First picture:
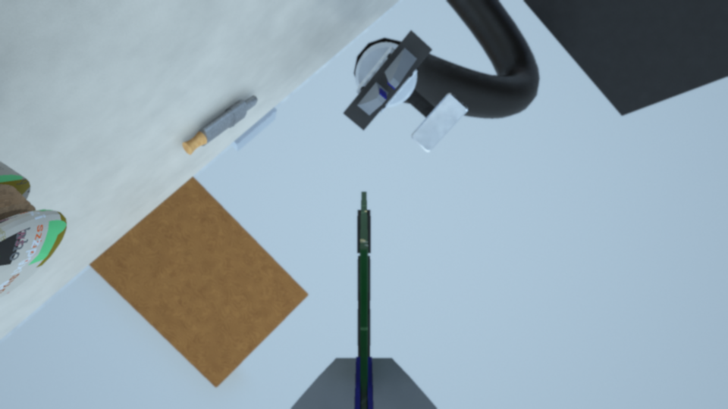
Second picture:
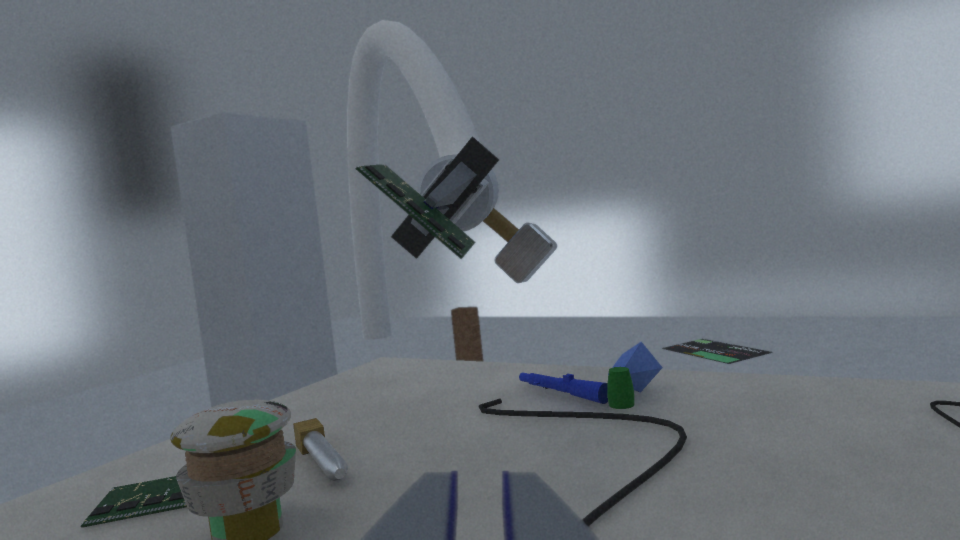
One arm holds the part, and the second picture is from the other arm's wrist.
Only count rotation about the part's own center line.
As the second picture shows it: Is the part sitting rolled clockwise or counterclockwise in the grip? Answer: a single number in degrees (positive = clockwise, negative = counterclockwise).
0
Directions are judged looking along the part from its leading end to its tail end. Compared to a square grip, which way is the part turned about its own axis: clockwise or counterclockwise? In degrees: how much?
0°
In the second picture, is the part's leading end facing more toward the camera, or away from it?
Toward
